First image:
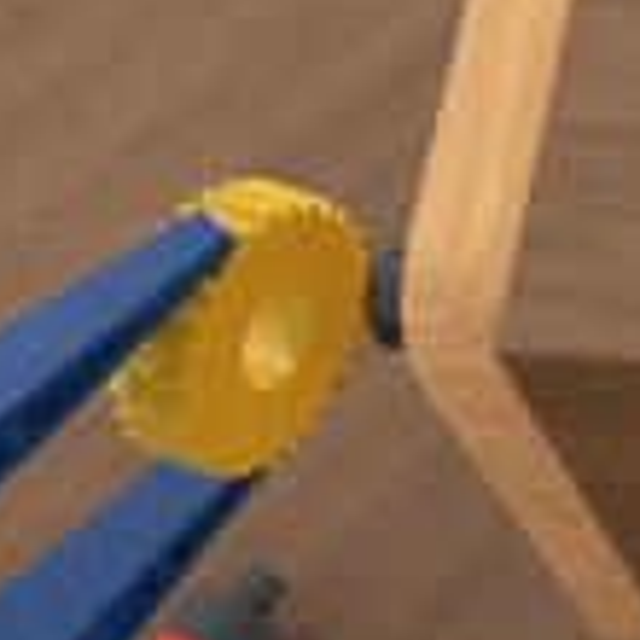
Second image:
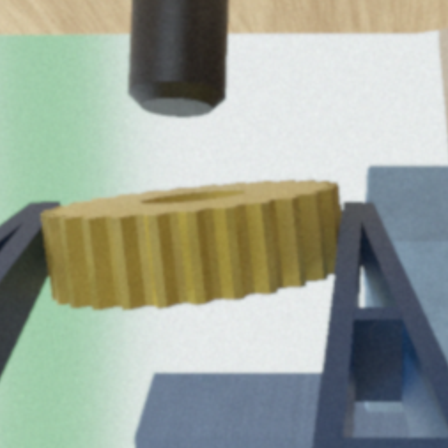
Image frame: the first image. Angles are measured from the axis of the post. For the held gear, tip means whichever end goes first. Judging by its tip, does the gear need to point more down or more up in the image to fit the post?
up
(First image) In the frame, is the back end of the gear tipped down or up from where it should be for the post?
up
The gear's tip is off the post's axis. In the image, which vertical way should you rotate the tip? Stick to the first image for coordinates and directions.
Up
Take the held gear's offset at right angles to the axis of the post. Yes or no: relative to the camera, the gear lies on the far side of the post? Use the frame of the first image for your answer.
Yes
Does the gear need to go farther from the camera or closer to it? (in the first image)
Closer to the camera, by 1 mm.
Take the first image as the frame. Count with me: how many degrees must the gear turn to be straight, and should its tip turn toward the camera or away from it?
12 degrees, away from the camera.
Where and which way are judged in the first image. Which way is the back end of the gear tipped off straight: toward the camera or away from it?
The back end is tipped away from the camera.
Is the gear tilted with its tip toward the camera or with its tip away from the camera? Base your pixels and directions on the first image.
It's tilted 12° with its tip toward the camera.
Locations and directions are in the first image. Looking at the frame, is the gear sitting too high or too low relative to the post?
Too low
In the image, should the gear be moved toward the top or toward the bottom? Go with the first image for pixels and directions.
Top
